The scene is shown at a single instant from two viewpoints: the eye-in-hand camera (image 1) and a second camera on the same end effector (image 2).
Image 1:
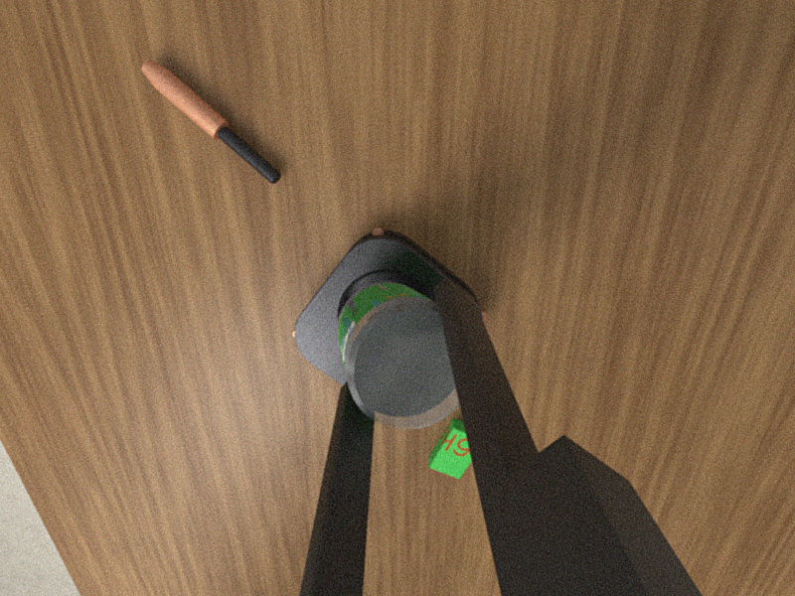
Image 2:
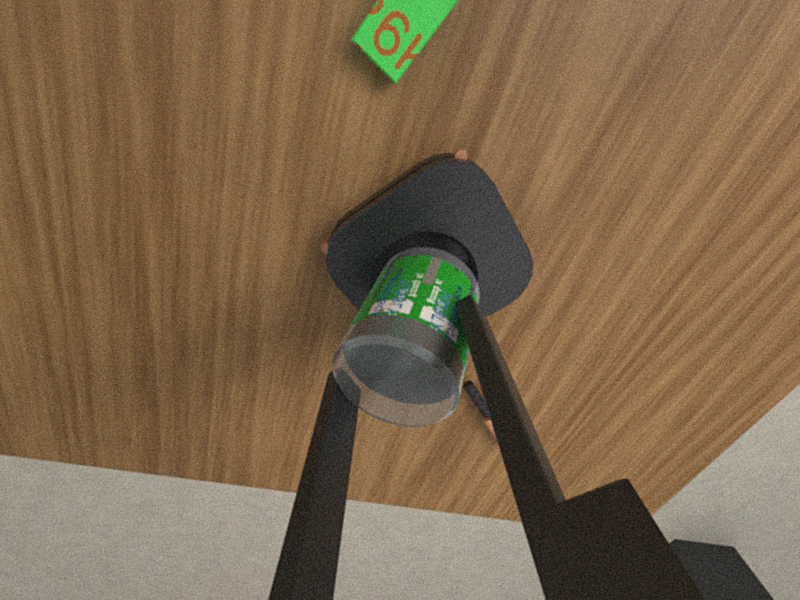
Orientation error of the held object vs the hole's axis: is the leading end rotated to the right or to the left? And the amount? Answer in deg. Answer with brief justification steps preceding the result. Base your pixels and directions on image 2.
Leading end at (429,288)
50 mm back along its center line: (396,375)
If it were straight, that would be at (449,365)
The difference has a component of 54.4 px to the left
At about 3.09 px/mm, that's 54.4 / 3.09 = 17.6 mm
Its tail end leans asin(17.6 / 50) = 21° that way, so its leading end points to the right
Answer: Right, 21°
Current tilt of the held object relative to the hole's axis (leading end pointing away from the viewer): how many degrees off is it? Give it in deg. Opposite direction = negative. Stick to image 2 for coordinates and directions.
-2
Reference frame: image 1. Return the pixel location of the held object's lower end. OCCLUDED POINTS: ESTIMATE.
(384,327)
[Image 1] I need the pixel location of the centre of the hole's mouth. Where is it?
(388,318)
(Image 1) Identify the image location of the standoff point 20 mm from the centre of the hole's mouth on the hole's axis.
(383,338)
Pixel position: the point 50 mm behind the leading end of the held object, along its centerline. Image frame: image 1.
(411,363)
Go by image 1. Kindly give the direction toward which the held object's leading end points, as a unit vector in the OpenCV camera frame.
[-0.21, -0.16, 0.96]
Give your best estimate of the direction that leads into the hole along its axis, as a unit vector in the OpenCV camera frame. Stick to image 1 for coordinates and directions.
[0.07, -0.38, 0.92]
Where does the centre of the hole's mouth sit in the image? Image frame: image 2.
(424,283)
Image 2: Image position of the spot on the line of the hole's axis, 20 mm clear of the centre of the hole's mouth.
(430,306)
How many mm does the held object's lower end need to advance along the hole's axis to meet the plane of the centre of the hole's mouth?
7.0 mm
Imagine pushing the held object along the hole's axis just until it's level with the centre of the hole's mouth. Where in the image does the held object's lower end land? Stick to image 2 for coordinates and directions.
(427,281)
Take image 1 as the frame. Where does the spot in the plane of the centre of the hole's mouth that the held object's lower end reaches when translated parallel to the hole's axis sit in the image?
(385,320)
